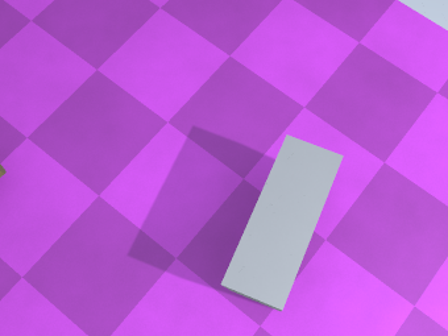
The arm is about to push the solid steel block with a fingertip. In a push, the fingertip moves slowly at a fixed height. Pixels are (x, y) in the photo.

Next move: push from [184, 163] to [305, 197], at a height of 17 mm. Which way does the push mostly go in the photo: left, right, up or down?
right

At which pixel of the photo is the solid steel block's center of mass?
[283, 227]

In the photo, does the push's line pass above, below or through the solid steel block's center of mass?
Above it

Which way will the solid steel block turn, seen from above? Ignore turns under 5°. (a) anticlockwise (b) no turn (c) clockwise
c
